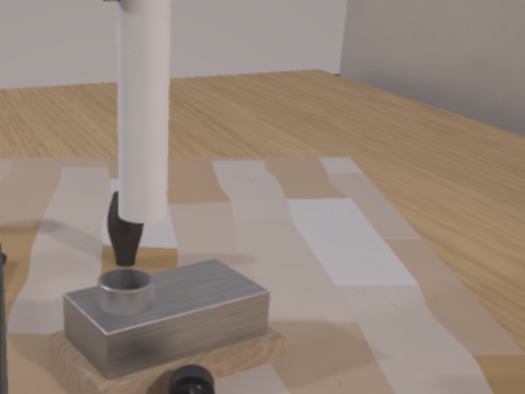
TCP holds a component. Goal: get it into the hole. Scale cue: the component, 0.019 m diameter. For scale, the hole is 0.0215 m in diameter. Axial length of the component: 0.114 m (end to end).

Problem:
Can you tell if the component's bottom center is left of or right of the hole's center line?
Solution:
right

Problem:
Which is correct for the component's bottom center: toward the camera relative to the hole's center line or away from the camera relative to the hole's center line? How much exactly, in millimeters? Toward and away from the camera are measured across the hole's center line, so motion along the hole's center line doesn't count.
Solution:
toward, 10.7 mm

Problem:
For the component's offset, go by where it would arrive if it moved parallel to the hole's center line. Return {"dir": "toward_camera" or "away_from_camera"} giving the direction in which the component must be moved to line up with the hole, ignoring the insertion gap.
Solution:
{"dir": "away_from_camera"}

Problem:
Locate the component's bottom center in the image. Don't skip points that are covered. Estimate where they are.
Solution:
[142, 214]

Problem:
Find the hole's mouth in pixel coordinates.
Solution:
[125, 279]

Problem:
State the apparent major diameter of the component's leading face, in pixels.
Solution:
48 px

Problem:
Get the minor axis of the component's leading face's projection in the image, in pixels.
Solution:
16 px

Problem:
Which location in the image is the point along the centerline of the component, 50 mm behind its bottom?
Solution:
[143, 87]

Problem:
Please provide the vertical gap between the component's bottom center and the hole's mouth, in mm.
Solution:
33.2 mm

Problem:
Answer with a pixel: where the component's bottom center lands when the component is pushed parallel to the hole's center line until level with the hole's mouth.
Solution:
[142, 290]
